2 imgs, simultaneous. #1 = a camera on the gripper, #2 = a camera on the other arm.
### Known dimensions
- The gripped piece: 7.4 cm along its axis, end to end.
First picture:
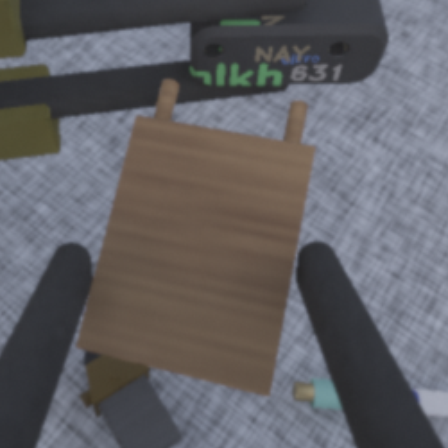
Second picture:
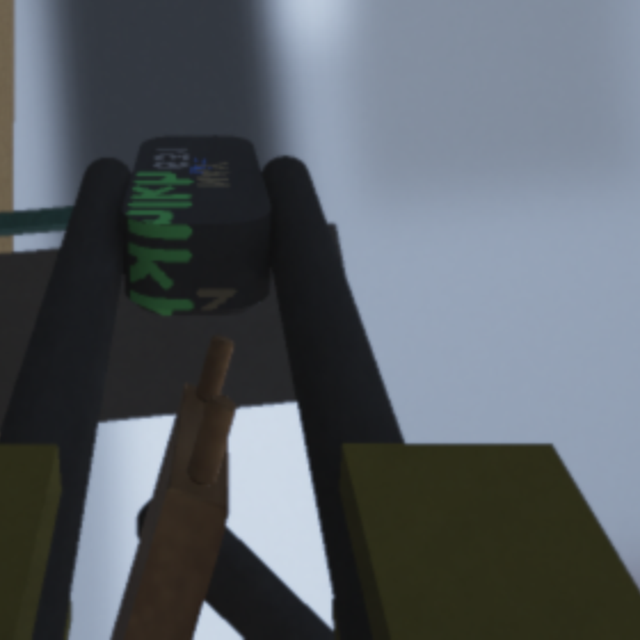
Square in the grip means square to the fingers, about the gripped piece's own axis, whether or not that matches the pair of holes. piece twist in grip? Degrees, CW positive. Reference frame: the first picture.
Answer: -6.1°

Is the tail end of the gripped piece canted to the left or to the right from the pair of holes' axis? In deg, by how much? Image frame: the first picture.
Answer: 15.4° left

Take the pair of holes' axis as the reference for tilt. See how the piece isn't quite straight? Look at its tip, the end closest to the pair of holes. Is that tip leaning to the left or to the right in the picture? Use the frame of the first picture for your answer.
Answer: Right

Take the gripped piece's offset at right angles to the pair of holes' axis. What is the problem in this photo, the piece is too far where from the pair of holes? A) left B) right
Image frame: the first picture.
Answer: A

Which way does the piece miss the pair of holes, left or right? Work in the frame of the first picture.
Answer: left

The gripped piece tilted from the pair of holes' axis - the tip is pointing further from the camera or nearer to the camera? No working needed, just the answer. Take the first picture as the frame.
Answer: Nearer

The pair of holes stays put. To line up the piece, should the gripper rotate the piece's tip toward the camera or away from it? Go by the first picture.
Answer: Rotate the tip 15.5° away from the camera.

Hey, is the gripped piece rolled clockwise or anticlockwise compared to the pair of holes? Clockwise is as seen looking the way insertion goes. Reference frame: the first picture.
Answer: Anticlockwise

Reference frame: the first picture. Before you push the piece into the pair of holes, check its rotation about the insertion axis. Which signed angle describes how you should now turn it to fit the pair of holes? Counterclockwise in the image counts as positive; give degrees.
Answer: -4.0°
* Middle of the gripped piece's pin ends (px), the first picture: (234, 92)
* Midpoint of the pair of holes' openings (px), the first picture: (275, 50)
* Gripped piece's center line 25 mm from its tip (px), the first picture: (214, 179)
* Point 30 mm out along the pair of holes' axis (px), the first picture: (285, 137)
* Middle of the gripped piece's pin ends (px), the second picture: (223, 365)
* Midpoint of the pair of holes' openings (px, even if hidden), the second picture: (220, 259)
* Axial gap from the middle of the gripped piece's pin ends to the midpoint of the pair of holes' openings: 14.9 mm
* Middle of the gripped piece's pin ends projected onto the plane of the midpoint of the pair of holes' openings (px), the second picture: (223, 288)
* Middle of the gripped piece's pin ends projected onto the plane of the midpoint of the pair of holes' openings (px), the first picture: (231, 51)

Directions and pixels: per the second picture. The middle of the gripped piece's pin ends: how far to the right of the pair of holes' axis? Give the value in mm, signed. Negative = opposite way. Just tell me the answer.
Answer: 0.5

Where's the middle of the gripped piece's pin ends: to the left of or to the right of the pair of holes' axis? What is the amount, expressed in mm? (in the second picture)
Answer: 0.5 mm right

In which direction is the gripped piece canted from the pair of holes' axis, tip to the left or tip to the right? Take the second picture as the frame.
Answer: Right

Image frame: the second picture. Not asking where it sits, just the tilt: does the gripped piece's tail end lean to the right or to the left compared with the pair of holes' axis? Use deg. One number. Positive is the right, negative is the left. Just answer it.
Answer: -16.6
